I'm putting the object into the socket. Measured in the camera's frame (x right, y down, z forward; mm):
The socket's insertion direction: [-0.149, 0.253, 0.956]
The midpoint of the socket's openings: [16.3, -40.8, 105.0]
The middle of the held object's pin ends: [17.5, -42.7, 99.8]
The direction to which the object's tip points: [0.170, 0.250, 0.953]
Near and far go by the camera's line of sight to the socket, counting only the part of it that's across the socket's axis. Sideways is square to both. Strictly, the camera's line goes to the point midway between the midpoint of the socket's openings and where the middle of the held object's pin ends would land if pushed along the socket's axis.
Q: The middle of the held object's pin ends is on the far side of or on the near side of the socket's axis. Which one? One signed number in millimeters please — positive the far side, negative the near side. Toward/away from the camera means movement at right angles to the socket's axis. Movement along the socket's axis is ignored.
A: 0.6
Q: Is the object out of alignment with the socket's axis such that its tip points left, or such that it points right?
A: right
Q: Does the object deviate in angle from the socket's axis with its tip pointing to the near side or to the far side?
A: far side
